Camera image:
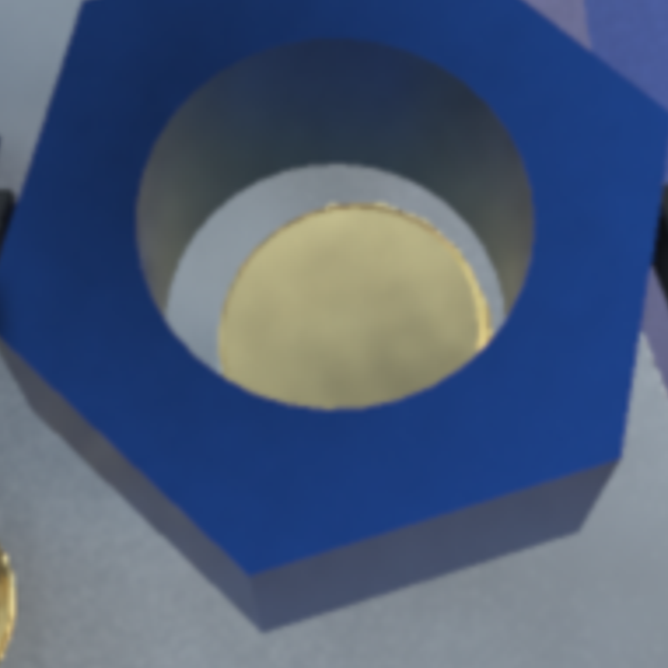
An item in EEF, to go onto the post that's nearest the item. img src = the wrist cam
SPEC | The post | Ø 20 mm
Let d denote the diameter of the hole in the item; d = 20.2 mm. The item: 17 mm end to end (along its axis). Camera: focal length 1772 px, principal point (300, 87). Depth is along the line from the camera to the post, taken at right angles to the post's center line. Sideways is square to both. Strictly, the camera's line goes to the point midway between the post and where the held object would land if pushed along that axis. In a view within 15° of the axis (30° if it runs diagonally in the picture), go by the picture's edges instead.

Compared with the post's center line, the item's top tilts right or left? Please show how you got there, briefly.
Bottom at (335, 320)
10 mm back along its center line: (335, 262)
If it were straight, that would be at (310, 272)
The difference has a component of 26.1 px right
At about 18.4 px/mm, that's 26.1 / 18.4 = 1.4 mm
Its top leans asin(1.4 / 10) = 8° that way, so its bottom points left
Answer: right

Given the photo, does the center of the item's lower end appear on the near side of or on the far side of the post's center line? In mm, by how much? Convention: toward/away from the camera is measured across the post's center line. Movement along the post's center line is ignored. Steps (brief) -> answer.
Bottom at (335, 320), post at (350, 330)
Gap along the axis ≈ 19.4 mm
Pushed straight on, it lands at (372, 394)
Its miss has a component of 67.0 px to the near side
Scale that way ≈ 13.93 px/mm
Offset = 67.0 / 13.93 = 4.8 mm
Answer: 4.8 mm to the near side
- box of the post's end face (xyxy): [225, 208, 478, 458]
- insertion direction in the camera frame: [0.15, 0.38, 0.91]
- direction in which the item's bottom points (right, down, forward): [0.02, 0.44, 0.90]
